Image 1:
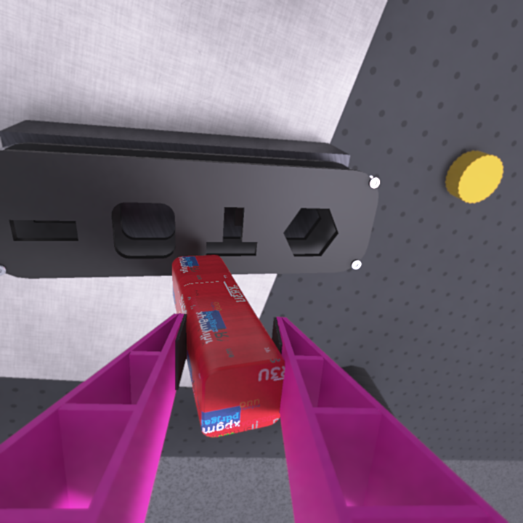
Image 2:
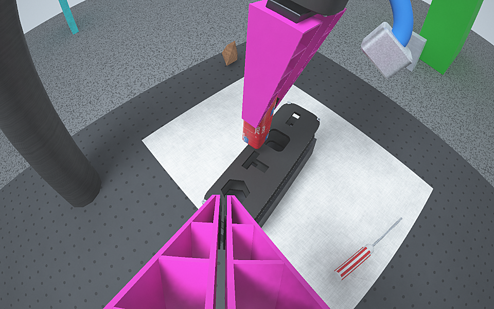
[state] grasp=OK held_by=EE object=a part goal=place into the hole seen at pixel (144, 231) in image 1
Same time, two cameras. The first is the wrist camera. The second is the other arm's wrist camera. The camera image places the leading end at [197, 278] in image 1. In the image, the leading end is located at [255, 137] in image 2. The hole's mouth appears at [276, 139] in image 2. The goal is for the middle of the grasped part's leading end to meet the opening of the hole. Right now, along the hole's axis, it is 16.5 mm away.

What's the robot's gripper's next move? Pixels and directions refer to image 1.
Swing the part's tail end 6° left and 3° farther from the camera, pivoting on its leading end. Move the part 25 mm left and 16 mm closer to the camera. Then guide it straight in.
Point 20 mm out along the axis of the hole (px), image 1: [141, 247]
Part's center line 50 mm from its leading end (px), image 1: [220, 337]
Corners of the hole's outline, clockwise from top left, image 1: [110, 201], [175, 203], [175, 258], [115, 259]
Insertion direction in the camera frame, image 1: [-0.22, -0.42, 0.88]
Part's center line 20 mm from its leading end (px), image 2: [256, 128]
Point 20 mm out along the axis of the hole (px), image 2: [279, 129]
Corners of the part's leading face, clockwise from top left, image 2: [252, 126], [268, 136], [257, 149], [241, 139]
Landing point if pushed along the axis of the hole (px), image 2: [253, 145]
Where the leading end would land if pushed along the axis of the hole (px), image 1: [195, 263]
